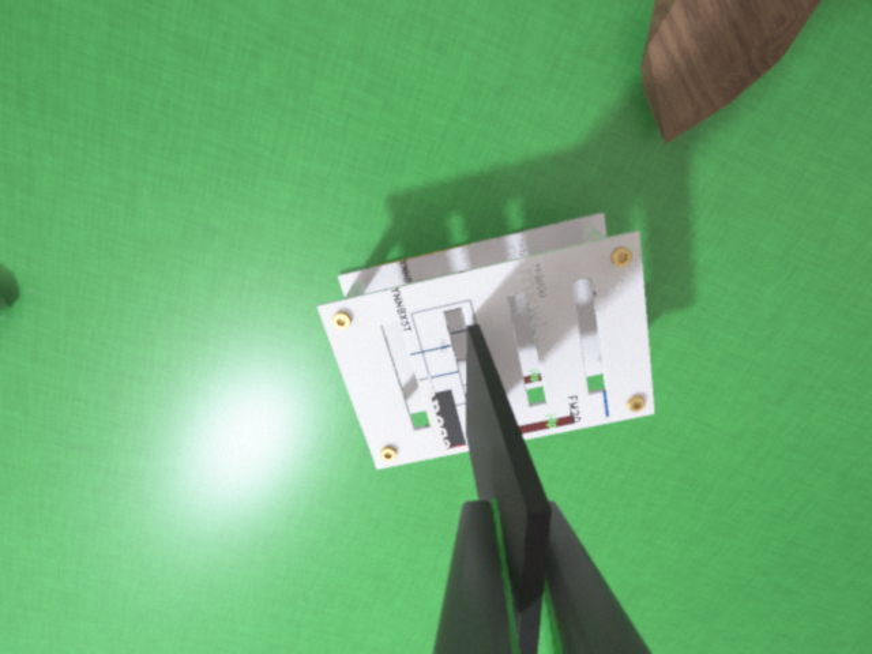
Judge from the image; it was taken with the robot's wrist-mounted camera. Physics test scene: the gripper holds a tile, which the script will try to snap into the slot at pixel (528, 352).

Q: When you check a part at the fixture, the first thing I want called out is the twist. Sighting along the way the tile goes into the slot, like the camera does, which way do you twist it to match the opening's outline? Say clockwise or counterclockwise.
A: counterclockwise

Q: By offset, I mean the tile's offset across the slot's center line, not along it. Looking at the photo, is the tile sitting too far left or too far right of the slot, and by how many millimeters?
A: Too far left, 17.9 mm

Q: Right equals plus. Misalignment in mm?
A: -17.9 mm

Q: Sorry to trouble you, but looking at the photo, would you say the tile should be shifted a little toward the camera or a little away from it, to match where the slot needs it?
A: toward

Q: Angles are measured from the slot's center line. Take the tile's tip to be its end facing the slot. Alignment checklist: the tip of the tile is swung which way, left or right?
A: left

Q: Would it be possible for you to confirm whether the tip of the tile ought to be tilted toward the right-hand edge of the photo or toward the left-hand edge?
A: It ought to be tilted toward the right-hand edge.

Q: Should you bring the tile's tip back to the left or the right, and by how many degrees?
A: The right, 4°
